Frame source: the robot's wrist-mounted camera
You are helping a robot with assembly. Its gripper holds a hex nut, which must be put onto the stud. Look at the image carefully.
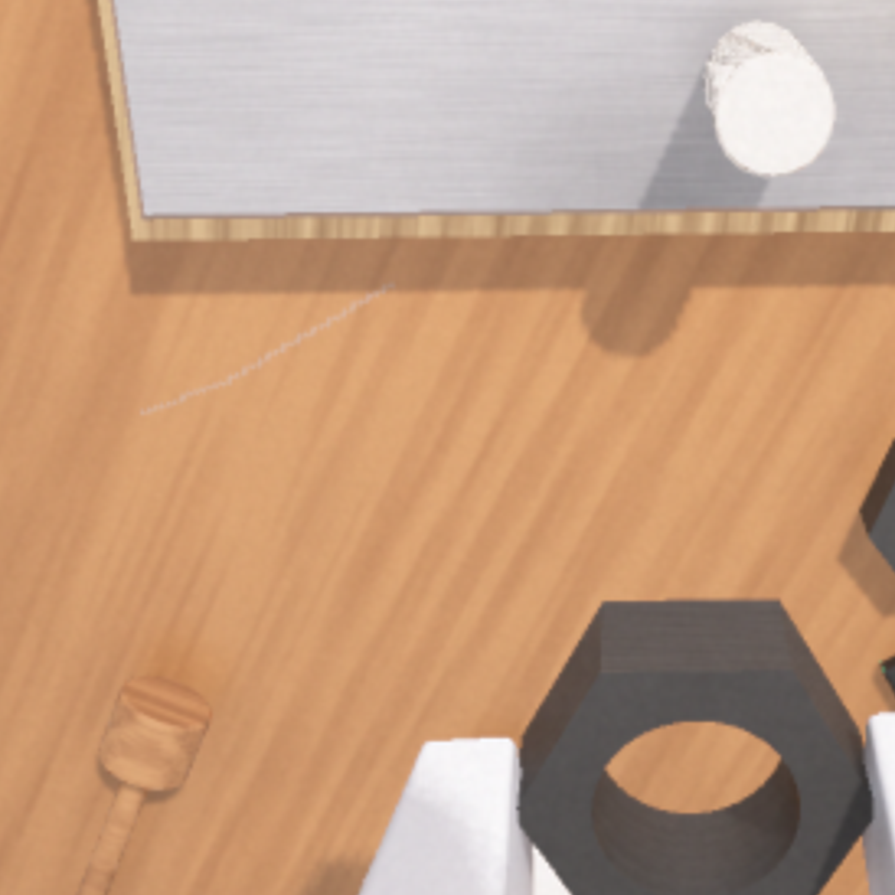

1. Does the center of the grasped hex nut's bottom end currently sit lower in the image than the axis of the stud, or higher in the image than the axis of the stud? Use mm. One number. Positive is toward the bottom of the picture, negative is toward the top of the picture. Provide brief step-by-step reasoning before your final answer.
Leading end at (691, 731), stud at (774, 116)
Gap along the axis ≈ 71.8 mm
Pushed straight on, it lands at (669, 393)
Its miss has a component of 276.1 px toward the bottom of the picture
Scale that way ≈ 10.02 px/mm
Offset = 276.1 / 10.02 = 27.6 mm
So: +27.6

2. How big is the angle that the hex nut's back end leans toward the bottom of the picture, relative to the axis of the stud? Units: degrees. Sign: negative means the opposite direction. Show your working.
Leading end at (691, 731)
10 mm back along its center line: (696, 811)
If it were straight, that would be at (696, 811)
The difference has a component of 0.1 px toward the top of the picture
At about 14.15 px/mm, that's 0.1 / 14.15 = 0.0 mm
Its back end leans asin(0.0 / 10) = 0° that way
So: 0

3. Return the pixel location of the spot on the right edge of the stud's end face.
(834, 116)

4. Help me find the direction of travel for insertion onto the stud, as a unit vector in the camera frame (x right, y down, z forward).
[-0.02, -0.44, 0.90]

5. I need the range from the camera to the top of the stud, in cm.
17.3 cm

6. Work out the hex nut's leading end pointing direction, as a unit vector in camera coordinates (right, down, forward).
[-0.02, -0.44, 0.90]
